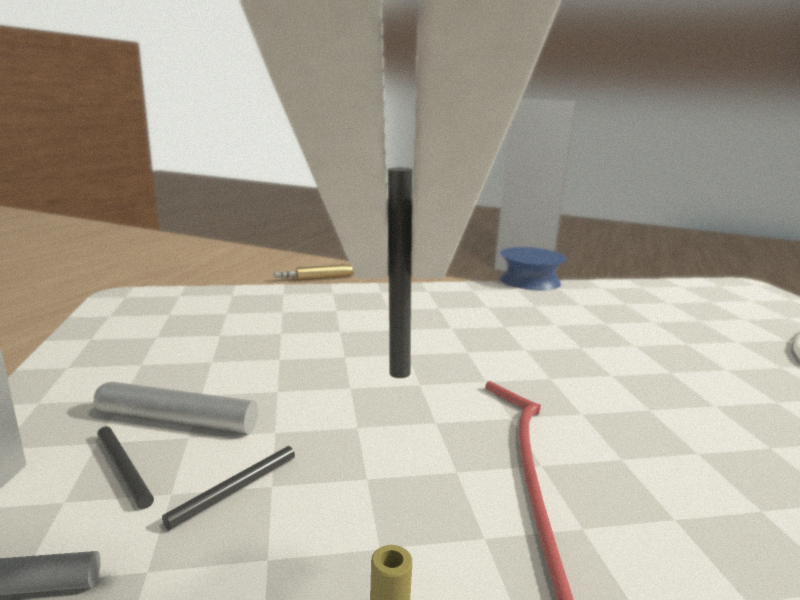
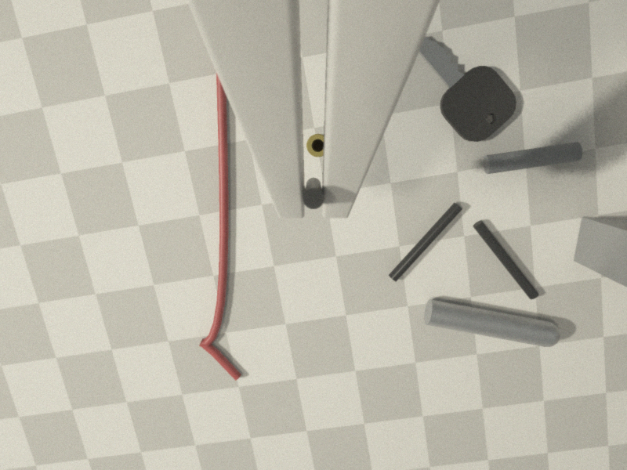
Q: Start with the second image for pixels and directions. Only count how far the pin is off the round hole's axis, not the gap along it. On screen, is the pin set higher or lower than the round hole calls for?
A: lower
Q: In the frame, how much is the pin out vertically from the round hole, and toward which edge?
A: 11.3 mm, toward the bottom edge
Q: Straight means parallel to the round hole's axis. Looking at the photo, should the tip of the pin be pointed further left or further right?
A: It should be pointed further right.
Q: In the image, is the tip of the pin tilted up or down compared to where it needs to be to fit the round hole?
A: down
